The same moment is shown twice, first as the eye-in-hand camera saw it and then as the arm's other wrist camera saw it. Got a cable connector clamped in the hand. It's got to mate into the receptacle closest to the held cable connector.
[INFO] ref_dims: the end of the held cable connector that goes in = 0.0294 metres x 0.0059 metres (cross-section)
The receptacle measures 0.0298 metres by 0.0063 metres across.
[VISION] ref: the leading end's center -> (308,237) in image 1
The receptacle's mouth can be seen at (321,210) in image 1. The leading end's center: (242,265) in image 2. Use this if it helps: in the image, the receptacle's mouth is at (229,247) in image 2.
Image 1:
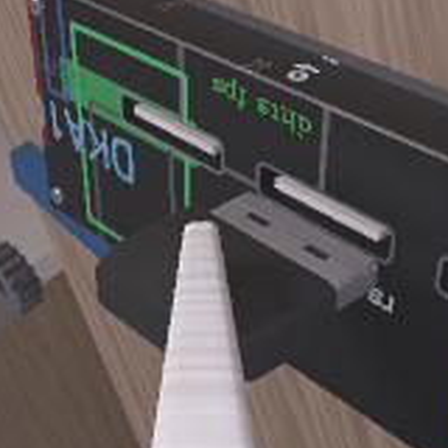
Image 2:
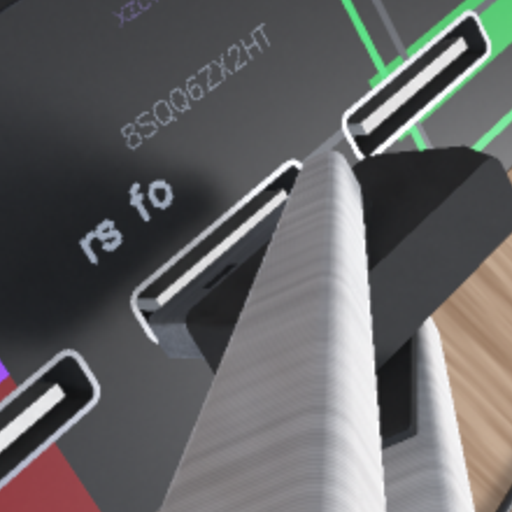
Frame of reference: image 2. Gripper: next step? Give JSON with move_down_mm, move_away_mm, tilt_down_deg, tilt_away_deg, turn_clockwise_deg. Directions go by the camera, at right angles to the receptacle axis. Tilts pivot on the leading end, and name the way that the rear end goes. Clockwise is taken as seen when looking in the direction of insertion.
{"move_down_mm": -2.1, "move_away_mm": 3.3, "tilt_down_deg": 0, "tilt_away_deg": 0, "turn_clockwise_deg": 0}
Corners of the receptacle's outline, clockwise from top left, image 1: (259,163), (392,231), (388,262), (258,193)
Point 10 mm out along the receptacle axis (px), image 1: (279,234)
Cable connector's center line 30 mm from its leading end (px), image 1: (170,315)
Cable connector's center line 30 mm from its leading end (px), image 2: (410,262)
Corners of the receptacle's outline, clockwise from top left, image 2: (131,299), (295,161), (317,201), (158,341)
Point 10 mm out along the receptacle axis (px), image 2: (278,246)
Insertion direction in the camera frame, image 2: [-0.69, 0.06, 0.72]
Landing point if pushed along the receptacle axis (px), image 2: (207,265)
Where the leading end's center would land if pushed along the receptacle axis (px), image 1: (338,220)
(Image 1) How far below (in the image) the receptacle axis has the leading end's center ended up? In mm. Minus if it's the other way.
+2.9
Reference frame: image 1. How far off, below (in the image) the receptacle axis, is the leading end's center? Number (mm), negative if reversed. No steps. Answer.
+2.9
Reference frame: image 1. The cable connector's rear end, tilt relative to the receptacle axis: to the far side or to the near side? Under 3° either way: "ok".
ok
